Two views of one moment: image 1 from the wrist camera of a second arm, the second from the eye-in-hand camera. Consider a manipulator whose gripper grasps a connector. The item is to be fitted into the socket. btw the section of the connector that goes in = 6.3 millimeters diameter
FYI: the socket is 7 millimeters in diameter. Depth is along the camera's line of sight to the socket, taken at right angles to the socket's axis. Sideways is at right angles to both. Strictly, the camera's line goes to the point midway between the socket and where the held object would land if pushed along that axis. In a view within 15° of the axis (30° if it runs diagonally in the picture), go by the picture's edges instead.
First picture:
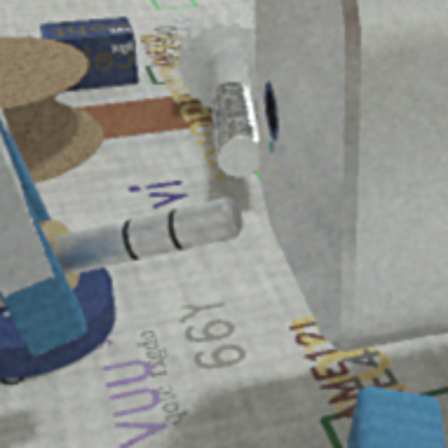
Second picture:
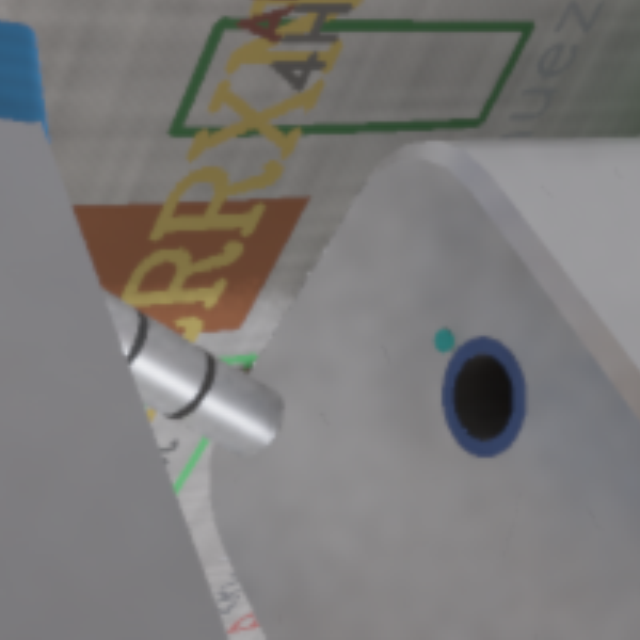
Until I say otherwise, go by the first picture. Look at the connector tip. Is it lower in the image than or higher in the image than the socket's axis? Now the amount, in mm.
lower, 15.6 mm
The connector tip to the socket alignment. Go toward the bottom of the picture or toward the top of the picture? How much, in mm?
up, 15.6 mm
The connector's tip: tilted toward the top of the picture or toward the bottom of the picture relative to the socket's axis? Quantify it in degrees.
up, 6°
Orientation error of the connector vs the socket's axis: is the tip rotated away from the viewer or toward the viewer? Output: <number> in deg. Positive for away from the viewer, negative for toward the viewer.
-28
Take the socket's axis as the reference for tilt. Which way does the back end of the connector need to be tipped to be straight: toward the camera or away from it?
The back end needs to be tipped toward the camera.
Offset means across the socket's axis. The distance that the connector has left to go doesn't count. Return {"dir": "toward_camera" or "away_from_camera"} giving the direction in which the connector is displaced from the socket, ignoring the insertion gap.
{"dir": "toward_camera"}
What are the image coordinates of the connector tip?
(237, 216)
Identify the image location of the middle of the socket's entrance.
(271, 111)
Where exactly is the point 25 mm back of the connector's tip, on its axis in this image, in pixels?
(88, 249)
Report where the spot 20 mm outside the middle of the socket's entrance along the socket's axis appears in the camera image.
(145, 125)
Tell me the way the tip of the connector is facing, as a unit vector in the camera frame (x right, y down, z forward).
[0.96, -0.21, -0.20]
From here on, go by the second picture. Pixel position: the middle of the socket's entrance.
(483, 397)
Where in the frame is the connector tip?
(264, 427)
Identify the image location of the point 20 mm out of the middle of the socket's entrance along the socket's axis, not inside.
(277, 424)
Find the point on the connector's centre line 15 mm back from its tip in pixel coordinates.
(134, 354)
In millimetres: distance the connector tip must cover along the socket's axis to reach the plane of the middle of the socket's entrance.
9.0 mm
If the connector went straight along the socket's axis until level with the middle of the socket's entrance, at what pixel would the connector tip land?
(347, 417)
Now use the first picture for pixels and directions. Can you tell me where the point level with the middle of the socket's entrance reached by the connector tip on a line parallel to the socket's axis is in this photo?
(294, 208)
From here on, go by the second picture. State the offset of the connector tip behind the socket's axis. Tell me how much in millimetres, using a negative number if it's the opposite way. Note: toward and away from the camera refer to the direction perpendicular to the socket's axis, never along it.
17.5
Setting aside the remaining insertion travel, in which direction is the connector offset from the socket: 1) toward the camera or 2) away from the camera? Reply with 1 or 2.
2
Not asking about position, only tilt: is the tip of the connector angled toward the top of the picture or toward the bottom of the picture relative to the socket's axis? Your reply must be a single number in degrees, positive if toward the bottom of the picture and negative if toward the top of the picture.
28
